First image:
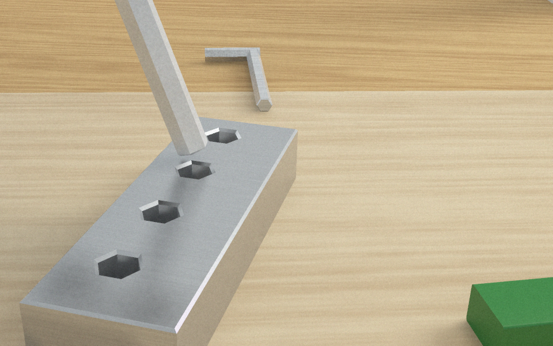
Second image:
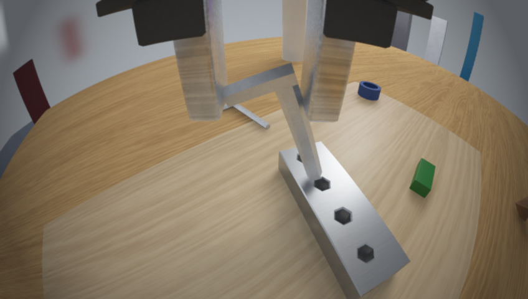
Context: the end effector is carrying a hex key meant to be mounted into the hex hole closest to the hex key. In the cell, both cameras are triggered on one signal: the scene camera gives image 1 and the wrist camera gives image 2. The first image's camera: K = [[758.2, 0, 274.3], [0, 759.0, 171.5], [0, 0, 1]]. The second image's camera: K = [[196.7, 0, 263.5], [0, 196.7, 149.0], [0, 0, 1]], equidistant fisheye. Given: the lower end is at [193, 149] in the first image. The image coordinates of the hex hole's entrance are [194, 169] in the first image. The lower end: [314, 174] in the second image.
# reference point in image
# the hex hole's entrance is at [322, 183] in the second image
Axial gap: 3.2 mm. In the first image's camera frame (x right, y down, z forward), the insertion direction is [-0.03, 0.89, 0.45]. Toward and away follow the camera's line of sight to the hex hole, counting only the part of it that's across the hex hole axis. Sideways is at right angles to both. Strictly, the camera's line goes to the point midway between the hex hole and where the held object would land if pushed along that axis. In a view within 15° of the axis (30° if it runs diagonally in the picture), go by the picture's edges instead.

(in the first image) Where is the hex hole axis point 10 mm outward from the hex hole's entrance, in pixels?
[194, 138]
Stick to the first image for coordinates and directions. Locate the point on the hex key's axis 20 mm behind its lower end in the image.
[168, 87]
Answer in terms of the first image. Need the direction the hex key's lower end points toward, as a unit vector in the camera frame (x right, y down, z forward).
[0.32, 0.88, 0.35]
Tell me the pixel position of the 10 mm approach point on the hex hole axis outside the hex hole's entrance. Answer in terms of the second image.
[325, 172]
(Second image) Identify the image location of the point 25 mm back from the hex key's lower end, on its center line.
[307, 149]
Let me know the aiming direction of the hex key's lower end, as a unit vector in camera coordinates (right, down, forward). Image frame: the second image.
[0.36, 0.63, 0.69]
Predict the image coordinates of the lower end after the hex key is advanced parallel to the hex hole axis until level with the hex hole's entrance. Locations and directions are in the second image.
[314, 177]
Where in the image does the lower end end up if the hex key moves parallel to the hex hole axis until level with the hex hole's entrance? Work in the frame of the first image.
[194, 159]
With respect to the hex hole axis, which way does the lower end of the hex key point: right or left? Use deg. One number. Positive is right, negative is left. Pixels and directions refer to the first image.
19.5
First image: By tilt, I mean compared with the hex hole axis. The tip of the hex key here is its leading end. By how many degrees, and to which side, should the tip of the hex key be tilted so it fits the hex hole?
19.5° to the left
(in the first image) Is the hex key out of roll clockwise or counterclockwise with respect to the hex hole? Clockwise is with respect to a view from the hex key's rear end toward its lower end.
clockwise
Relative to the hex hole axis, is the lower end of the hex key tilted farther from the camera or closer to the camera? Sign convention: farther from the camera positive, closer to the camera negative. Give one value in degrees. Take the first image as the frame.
-7.6
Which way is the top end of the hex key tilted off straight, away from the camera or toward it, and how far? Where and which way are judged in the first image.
Away from the camera, 7.6 degrees
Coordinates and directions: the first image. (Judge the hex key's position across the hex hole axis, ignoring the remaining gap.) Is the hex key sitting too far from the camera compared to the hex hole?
Yes
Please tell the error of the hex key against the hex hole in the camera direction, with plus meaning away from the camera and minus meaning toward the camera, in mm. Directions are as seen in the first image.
+6.9 mm
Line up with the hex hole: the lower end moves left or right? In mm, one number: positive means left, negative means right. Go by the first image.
-0.2
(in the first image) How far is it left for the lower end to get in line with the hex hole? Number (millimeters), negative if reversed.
-0.2
